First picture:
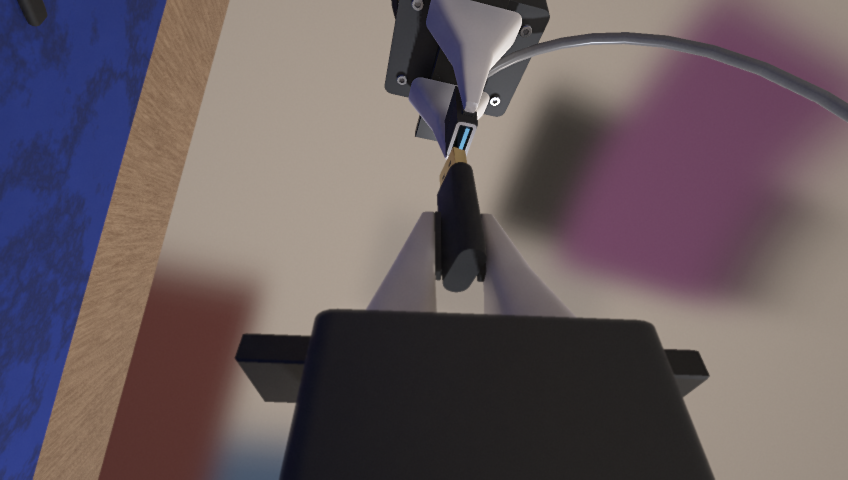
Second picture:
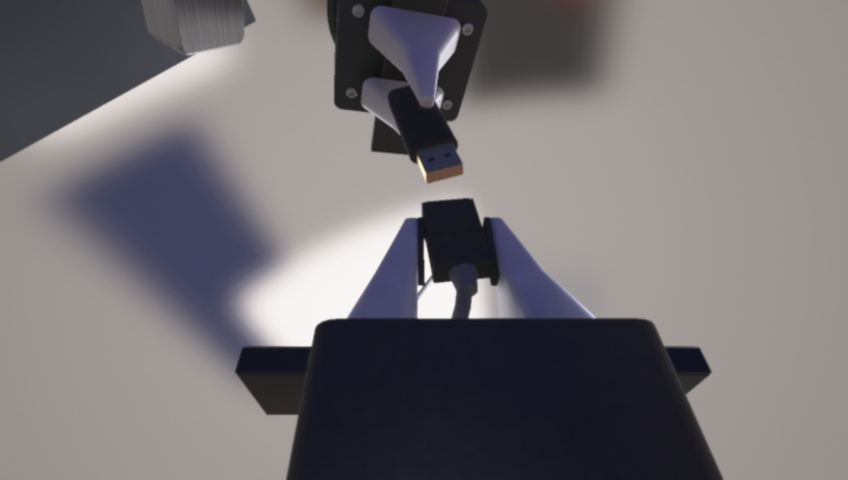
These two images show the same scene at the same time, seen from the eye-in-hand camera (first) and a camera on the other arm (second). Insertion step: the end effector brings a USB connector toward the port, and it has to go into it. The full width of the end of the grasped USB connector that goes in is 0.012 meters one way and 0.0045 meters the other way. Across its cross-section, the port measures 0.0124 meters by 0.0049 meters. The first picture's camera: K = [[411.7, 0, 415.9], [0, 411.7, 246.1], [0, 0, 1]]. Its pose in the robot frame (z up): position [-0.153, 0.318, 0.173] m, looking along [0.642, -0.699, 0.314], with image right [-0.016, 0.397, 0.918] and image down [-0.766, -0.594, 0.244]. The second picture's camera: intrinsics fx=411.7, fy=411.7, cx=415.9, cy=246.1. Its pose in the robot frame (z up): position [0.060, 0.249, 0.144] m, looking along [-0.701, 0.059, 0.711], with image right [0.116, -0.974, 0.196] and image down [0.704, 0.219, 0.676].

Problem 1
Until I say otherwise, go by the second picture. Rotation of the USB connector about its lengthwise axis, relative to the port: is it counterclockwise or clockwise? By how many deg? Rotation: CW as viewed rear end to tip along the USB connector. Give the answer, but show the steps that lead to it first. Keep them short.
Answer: Across its tip, its midline runs from (426, 179) to (463, 169)
Matched to the port, that would run from (426, 177) to (463, 171)
So it's rolled about 7° clockwise
Answer: Clockwise, 7 degrees
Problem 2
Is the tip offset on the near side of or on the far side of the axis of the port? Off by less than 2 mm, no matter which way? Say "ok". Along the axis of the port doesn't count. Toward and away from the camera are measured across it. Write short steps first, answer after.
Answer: The second picture: tip at (444, 174), port at (446, 208)
The first picture: tip at (452, 163), port at (461, 141)
Let g be the gap along the axis, d the offset away from the second picture's camera, and s the offset to the right in the second picture
s ≈ 2.3 mm
In the second picture it looks 10.4 mm out along the axis: 0.7 g - 0.72 d + 0.01 s = 10.4
In the first picture it looks 7.0 mm out along the axis: 0.57 g + 0.47 d + 0.68 s = 7.0
Solving: g = 11.9 mm, d = -2.9 mm
Answer: Near side
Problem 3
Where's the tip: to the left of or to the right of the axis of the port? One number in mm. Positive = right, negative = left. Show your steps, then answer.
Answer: Tip at (444, 174), port at (446, 208)
Gap along the axis ≈ 12.0 mm
Pushed straight in, it lands at (452, 200)
Its miss has a component of 7.8 px right
Scale that way ≈ 3.47 px/mm
Offset = 7.8 / 3.47 = 2.2 mm
Answer: 2.2
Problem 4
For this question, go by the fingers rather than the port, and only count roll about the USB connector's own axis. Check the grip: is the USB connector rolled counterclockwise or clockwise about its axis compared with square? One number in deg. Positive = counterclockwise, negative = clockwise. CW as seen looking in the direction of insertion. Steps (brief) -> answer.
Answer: Across its tip, its midline runs from (426, 179) to (463, 169)
Square in the fingers, that would run from (426, 173) to (462, 174)
So it's rolled about 19° clockwise
Answer: -19
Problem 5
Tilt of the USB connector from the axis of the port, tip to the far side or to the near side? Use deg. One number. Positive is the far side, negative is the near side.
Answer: 2
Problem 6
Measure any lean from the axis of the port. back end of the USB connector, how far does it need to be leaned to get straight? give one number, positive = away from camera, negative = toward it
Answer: +2°
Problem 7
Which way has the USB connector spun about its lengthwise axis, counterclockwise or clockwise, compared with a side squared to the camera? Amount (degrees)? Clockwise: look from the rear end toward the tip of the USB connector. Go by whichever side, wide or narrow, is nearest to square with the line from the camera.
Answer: Counterclockwise, 15 degrees
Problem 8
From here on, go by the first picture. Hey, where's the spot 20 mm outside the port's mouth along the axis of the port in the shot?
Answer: (463, 177)
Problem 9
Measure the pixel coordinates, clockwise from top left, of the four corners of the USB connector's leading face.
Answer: (452, 146), (465, 150), (451, 179), (439, 175)
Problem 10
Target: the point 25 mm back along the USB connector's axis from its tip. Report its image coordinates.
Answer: (457, 208)
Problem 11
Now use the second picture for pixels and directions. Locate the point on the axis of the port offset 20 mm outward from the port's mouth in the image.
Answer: (435, 167)
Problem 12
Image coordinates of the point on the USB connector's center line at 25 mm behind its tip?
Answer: (424, 130)
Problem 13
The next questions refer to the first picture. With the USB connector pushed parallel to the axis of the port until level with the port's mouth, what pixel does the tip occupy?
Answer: (451, 142)
